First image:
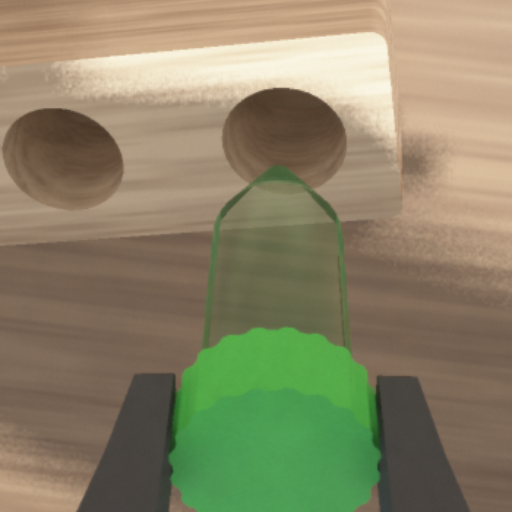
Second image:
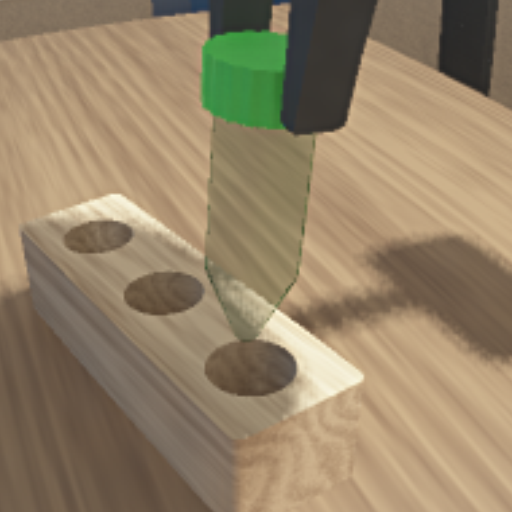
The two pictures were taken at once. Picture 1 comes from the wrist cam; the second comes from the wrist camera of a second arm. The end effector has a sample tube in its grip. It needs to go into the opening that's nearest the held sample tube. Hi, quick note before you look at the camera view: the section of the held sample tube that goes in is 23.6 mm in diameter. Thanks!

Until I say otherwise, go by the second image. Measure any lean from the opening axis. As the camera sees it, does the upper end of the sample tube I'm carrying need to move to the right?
No
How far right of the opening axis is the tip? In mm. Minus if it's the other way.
-1.4
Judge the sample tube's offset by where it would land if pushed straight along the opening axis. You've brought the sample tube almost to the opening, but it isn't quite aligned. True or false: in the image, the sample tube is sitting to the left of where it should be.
True
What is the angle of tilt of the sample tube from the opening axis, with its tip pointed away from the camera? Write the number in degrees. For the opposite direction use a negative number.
2
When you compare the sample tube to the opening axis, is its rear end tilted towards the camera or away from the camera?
Towards
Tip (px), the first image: x=278, y=178
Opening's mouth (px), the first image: x=284, y=142
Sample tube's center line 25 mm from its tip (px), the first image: x=277, y=250
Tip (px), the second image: x=245, y=335
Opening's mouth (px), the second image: x=251, y=366
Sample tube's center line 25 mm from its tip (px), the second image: x=253, y=255
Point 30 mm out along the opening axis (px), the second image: x=250, y=273
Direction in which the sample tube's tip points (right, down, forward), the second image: [-0.05, 0.78, 0.63]
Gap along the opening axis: 11.0 mm
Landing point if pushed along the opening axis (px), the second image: x=246, y=367
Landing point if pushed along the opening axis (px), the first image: x=282, y=148
